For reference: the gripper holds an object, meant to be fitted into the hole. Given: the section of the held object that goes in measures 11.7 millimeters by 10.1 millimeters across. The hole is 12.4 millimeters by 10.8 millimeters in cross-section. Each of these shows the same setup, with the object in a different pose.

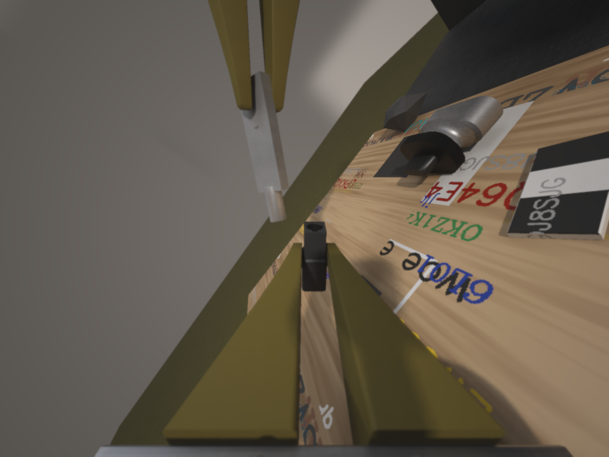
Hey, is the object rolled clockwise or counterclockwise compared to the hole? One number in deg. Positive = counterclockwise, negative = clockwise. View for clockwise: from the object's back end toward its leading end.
-35

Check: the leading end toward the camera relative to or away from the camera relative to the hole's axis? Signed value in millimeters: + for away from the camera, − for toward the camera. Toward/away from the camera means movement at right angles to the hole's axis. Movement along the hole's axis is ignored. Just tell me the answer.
0

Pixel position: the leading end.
(279, 219)

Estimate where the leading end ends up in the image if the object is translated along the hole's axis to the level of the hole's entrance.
(279, 227)

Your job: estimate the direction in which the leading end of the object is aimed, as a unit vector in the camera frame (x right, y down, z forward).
[0.16, 0.95, 0.26]

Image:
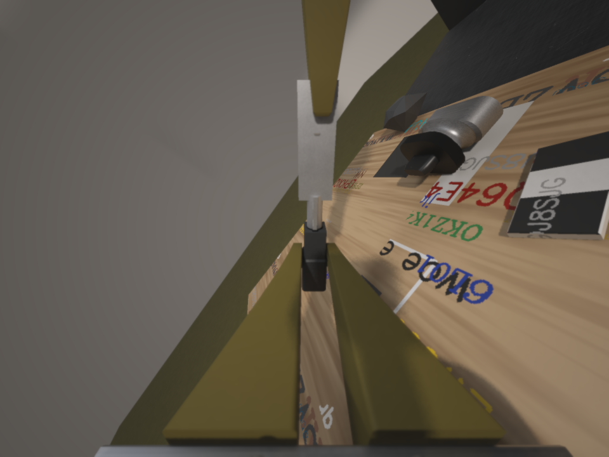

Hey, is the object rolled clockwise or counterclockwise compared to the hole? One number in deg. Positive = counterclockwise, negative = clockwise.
0

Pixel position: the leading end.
(314, 226)

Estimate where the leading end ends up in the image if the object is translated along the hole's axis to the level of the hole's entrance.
(314, 226)

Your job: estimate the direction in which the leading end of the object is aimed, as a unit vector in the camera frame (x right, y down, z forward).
[0.00, 0.90, 0.43]

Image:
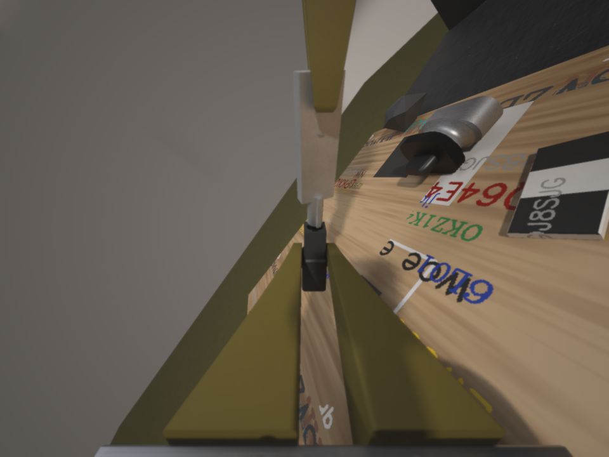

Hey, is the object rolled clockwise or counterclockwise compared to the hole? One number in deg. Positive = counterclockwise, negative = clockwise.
21

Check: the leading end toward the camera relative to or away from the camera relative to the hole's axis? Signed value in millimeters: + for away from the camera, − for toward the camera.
0

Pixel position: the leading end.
(314, 221)

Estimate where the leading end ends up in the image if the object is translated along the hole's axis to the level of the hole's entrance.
(314, 226)

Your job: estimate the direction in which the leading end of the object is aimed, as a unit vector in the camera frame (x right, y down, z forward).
[0.01, 0.75, 0.66]

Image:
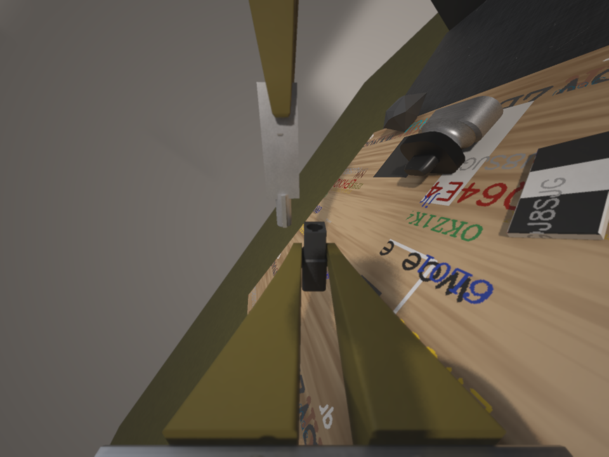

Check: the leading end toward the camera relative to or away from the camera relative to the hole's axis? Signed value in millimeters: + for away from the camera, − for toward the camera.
4

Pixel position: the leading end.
(284, 224)

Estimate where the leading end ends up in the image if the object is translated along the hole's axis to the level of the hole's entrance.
(284, 224)

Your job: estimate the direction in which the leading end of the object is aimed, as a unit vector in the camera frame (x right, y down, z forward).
[0.01, 0.91, 0.42]

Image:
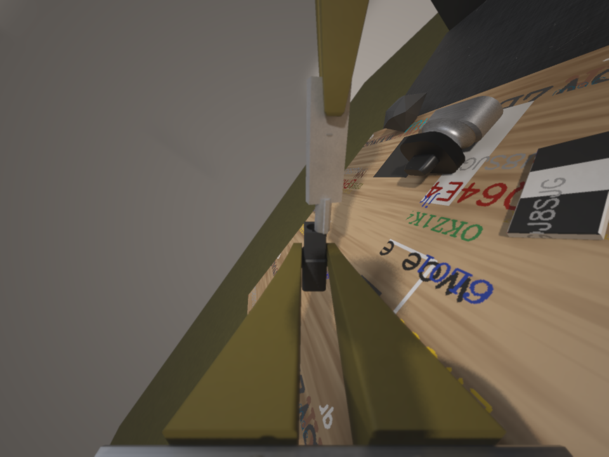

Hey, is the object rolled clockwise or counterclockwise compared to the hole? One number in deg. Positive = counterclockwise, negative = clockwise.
15

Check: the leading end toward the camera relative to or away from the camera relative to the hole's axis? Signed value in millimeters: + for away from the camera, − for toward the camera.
-5

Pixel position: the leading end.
(322, 229)

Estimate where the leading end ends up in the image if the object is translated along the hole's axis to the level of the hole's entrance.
(322, 230)

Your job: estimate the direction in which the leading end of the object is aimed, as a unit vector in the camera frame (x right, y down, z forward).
[-0.01, 0.90, 0.43]

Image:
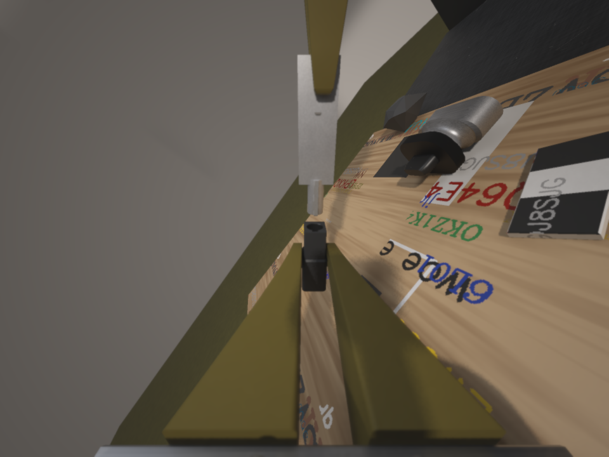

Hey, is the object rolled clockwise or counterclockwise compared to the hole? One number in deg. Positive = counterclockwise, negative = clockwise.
0

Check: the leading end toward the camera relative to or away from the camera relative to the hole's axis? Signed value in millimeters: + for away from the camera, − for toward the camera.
0

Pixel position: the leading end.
(315, 212)

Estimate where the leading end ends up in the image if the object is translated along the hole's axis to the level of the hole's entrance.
(314, 226)

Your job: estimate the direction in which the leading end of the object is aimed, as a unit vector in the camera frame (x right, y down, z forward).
[0.00, 0.90, 0.43]

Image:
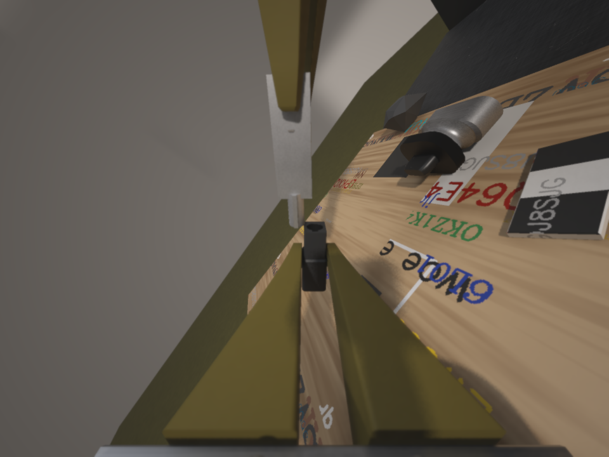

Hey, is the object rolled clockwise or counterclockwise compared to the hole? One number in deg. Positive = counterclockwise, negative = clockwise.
-3

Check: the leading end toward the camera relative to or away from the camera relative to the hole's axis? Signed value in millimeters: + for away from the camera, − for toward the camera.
-1

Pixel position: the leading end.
(297, 224)

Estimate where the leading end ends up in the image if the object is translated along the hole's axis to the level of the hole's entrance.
(297, 227)

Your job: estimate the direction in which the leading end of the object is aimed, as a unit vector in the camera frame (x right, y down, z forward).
[0.03, 0.88, 0.47]
